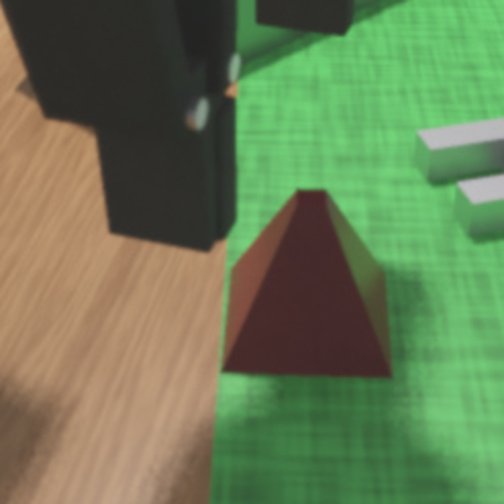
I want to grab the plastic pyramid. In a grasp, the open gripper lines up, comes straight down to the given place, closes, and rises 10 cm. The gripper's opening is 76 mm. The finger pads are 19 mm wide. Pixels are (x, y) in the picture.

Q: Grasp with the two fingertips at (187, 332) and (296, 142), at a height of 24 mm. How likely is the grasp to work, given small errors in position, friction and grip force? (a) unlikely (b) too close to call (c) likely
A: b
